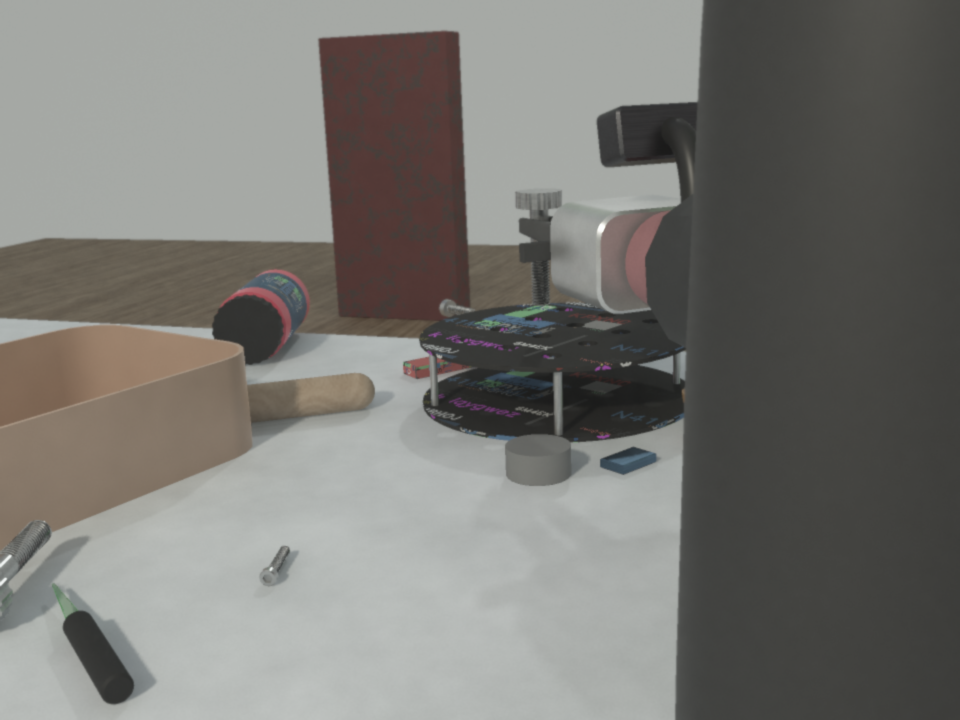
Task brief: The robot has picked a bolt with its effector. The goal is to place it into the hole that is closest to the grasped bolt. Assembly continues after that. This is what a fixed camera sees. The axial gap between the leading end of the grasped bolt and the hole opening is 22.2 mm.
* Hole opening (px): [542, 335]
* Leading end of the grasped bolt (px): [541, 304]
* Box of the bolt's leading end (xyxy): [532, 302, 550, 306]
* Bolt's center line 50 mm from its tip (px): [539, 225]
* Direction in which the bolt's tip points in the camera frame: [0.04, 0.96, 0.26]
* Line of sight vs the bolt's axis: 78°
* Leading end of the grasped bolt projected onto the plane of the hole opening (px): [541, 338]
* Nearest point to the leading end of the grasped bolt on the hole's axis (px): [541, 302]
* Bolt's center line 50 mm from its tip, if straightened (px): [539, 225]
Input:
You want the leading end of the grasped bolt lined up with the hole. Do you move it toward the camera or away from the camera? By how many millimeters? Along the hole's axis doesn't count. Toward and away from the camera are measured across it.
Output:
Can't tell exactly from this view: probably between 4.0 mm toward and 8.0 mm away. A closer look or another angle would help.
